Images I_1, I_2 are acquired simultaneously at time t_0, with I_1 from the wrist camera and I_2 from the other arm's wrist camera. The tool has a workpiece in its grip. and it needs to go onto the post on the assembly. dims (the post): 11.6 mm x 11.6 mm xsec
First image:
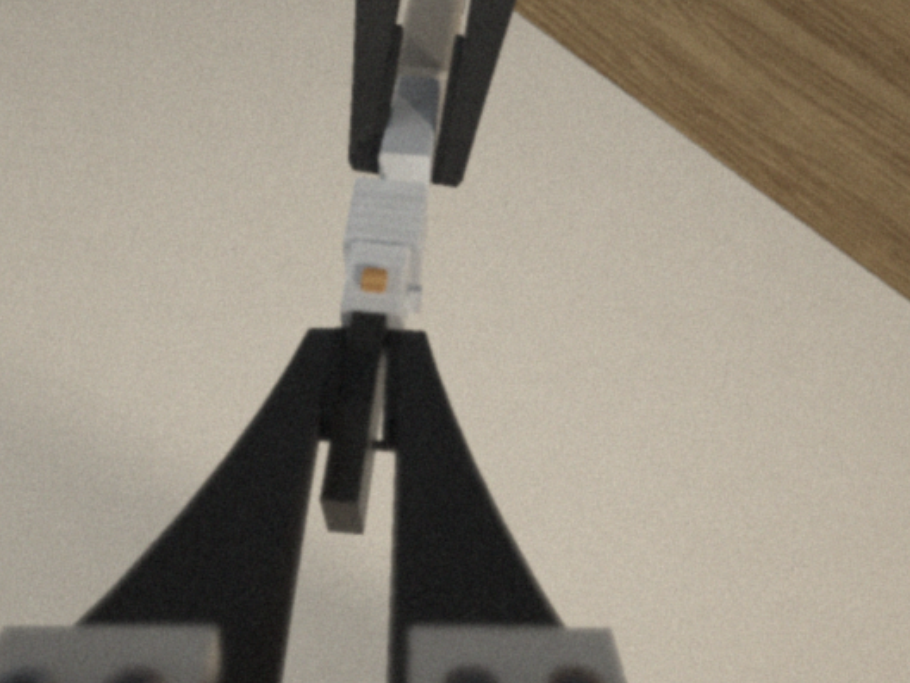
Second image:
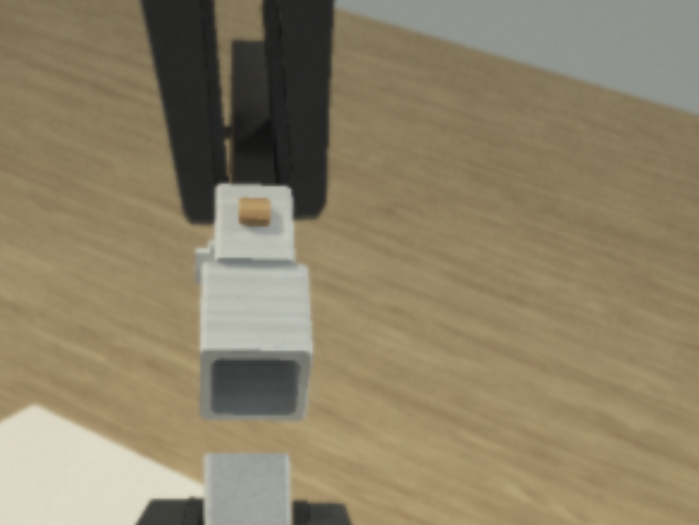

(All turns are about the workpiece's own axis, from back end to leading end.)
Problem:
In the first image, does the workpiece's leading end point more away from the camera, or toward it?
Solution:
Away
